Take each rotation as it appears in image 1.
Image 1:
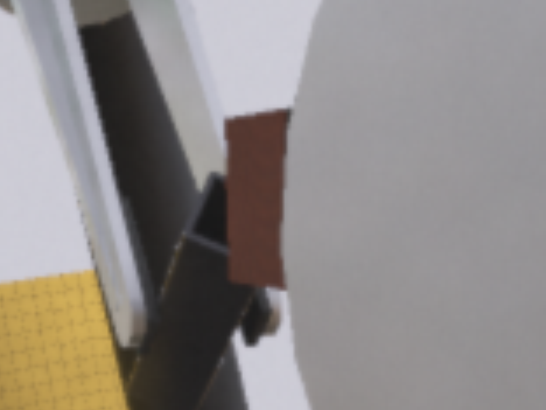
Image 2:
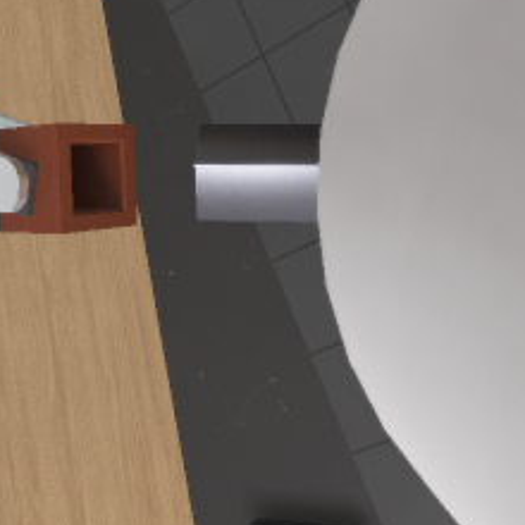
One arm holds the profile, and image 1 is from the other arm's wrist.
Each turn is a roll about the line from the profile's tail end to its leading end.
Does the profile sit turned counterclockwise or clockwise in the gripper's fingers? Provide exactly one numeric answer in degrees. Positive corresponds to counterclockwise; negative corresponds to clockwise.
-33
